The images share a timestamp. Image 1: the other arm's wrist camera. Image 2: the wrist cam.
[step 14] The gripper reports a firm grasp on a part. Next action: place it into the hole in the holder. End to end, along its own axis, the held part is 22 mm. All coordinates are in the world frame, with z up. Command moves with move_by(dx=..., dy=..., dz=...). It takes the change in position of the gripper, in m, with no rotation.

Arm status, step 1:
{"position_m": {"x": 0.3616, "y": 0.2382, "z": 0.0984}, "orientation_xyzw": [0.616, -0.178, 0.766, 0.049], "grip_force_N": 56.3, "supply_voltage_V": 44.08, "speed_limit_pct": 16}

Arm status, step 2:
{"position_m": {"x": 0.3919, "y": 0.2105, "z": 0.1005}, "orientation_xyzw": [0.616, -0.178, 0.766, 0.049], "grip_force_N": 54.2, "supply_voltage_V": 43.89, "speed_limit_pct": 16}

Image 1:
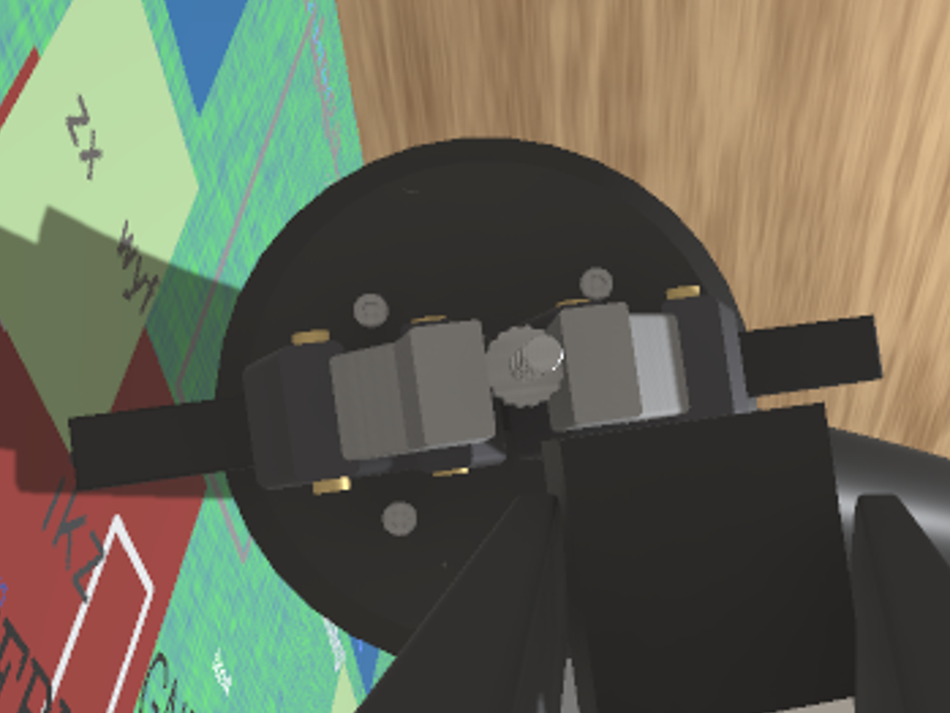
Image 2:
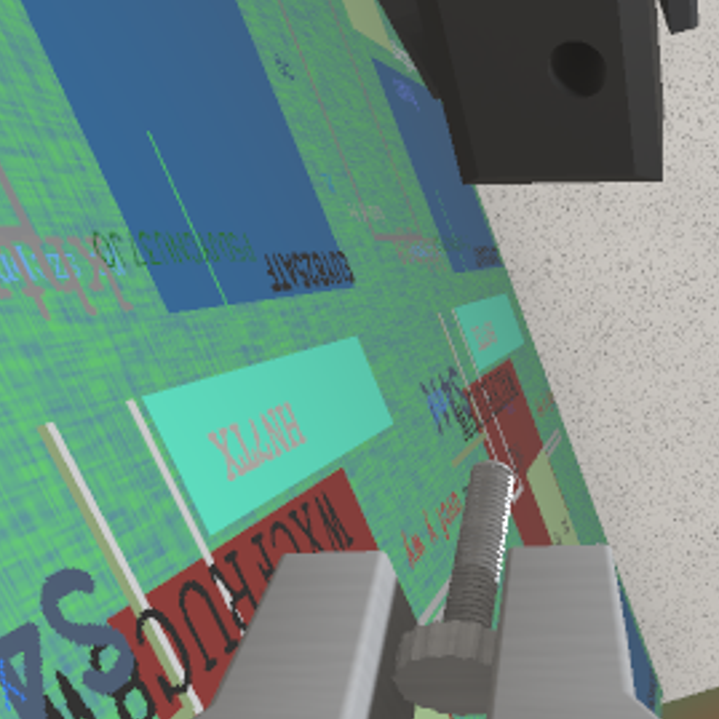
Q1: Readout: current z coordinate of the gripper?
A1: 0.1005

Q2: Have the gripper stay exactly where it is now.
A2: move_by(dx=0.0000, dy=0.0000, dz=0.0000)

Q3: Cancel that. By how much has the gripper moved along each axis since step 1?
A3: {"x": 0.0303, "y": -0.0277, "z": 0.0021}
